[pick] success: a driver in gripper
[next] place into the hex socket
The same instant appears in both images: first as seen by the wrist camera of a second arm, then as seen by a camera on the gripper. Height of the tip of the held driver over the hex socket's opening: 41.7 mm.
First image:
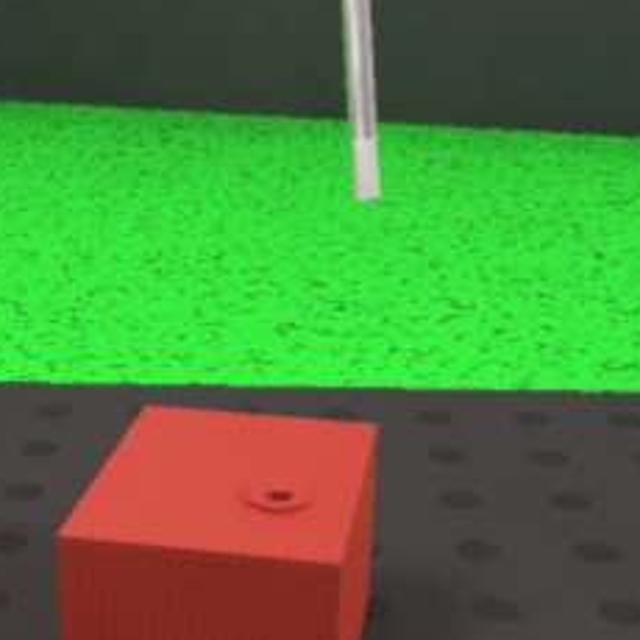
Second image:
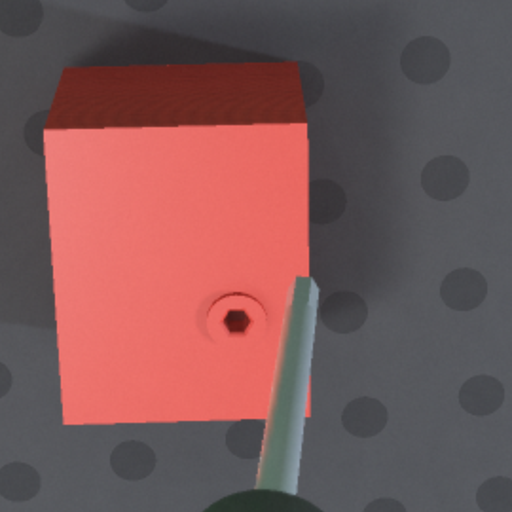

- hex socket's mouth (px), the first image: [278, 493]
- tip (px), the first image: [366, 199]
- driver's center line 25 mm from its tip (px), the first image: [358, 41]
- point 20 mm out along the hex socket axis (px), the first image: [281, 374]
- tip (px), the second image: [303, 288]
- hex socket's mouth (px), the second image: [236, 322]
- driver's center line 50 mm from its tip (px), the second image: [278, 468]
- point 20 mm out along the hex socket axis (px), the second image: [238, 380]
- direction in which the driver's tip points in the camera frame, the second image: [0.07, -0.28, 0.96]
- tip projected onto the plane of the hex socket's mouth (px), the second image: [290, 178]
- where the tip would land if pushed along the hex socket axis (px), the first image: [355, 436]
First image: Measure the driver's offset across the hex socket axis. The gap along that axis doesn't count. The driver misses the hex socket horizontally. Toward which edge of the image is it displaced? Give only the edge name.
right
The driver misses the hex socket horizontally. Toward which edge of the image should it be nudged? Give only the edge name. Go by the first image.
left
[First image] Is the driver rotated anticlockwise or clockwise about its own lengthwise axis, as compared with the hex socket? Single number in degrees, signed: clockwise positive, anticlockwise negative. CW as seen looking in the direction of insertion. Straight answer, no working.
2
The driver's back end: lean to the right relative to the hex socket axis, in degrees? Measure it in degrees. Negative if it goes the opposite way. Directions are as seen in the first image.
-6
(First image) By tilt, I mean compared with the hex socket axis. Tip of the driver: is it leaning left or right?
Right.
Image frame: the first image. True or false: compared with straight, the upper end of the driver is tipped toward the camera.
False
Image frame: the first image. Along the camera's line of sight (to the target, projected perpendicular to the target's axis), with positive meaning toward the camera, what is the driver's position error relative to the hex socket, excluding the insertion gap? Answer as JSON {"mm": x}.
{"mm": -24}
